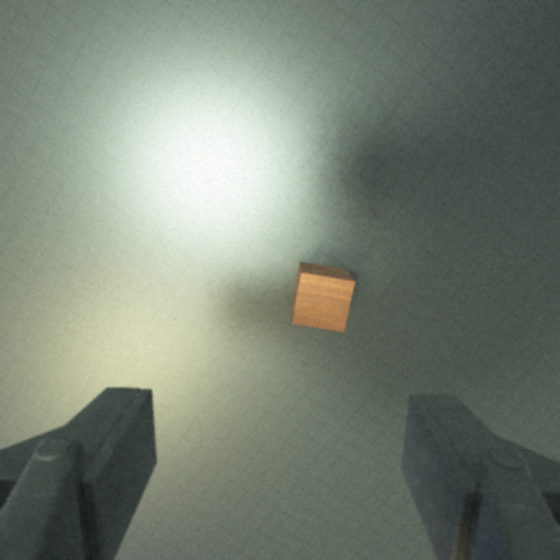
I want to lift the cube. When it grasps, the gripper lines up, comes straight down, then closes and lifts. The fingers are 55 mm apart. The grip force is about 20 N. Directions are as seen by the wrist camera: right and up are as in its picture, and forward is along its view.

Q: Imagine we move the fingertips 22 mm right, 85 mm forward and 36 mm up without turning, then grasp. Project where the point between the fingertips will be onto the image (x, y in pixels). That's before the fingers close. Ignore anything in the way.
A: (331, 273)

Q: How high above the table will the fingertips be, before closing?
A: 18 mm

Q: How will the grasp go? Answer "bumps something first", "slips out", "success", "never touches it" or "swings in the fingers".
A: success

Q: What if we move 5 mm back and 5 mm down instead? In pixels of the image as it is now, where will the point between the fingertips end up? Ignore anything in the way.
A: (279, 459)

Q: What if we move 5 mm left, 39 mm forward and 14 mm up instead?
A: (265, 340)
